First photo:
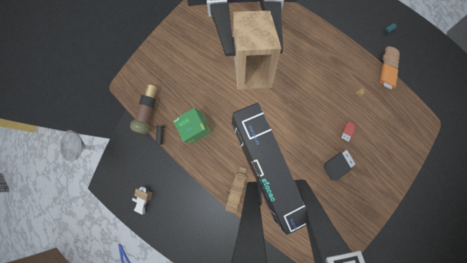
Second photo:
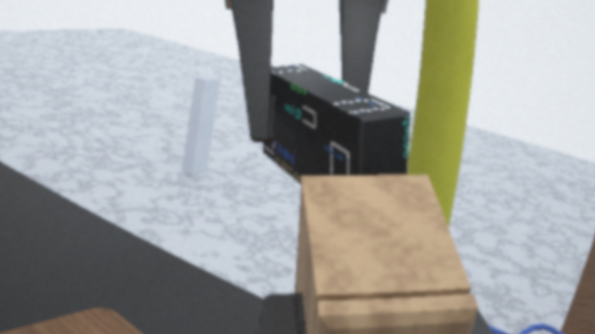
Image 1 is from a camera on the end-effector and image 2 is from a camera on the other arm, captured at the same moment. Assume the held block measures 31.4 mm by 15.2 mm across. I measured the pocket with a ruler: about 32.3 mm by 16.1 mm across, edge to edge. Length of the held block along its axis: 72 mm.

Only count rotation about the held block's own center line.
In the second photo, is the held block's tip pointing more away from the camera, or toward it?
toward
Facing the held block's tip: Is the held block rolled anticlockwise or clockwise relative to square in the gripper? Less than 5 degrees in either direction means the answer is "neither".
neither
